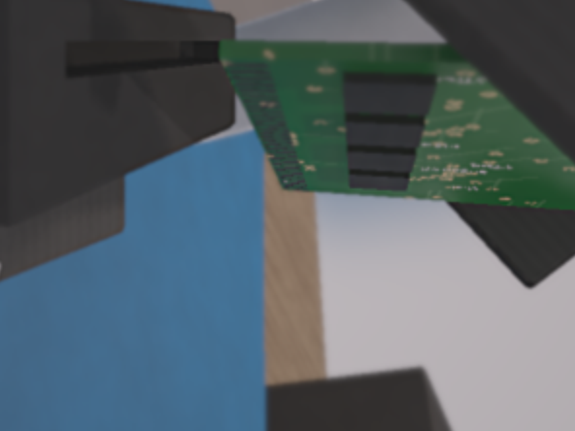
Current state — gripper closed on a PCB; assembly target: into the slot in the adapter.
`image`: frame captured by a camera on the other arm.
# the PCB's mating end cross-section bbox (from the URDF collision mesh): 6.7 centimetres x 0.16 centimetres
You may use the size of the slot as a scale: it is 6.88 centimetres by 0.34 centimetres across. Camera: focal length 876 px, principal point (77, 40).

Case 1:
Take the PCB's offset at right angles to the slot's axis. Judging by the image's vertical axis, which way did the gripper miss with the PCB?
Down
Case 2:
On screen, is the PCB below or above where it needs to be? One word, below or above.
below
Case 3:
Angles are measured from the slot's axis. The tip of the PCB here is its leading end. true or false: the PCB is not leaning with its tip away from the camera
true
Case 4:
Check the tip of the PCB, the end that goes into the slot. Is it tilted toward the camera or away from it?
Toward the camera
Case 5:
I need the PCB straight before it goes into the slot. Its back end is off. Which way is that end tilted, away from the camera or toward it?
Away from the camera.
